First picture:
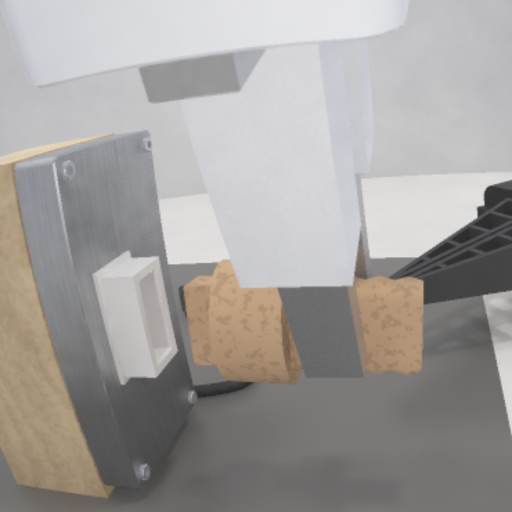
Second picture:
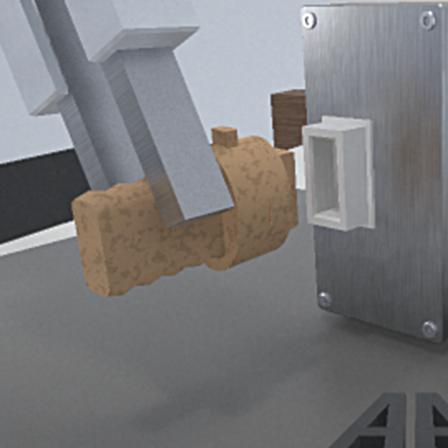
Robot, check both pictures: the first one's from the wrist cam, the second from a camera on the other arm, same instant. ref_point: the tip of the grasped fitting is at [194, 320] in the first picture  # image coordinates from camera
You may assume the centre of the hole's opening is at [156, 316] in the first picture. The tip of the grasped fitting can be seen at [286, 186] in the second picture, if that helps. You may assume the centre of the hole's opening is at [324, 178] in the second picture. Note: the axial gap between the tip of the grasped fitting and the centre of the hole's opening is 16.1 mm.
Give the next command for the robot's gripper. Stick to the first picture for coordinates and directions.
Turn the grasped fitting 3° counterclockwise, as seen from its back end. Shift the grasped fitting 1.4 mm up in the image and 2.8 mm farther from the camera. Then slide it straight in.
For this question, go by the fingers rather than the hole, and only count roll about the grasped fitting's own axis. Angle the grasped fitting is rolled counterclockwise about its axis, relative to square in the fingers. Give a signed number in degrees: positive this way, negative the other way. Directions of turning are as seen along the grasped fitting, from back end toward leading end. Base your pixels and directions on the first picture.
-28
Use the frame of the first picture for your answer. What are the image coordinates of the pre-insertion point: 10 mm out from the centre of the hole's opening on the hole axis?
[181, 316]
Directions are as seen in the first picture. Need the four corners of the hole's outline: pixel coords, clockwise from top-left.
[140, 283], [155, 271], [171, 346], [158, 362]
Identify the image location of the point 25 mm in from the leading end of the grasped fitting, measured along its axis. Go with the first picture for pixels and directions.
[264, 322]
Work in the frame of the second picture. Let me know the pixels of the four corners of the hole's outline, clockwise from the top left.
[310, 138], [334, 141], [337, 219], [314, 214]
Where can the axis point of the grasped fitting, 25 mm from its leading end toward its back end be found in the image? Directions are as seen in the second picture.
[231, 204]
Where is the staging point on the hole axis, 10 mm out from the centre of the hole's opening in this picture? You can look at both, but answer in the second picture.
[305, 184]
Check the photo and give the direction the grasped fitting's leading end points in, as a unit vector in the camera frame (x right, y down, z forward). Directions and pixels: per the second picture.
[0.59, -0.30, 0.75]
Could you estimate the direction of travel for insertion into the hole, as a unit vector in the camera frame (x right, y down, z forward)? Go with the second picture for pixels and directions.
[0.59, -0.27, 0.77]
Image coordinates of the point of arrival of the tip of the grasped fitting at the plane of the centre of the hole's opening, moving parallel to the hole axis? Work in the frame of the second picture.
[317, 178]
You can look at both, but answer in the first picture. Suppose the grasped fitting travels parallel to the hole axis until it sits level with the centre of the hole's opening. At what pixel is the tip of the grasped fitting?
[152, 320]
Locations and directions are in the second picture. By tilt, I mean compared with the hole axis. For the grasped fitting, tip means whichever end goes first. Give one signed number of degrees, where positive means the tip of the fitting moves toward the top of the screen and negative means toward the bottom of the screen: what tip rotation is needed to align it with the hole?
-2
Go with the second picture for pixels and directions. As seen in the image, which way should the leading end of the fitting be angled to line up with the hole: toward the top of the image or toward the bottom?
bottom
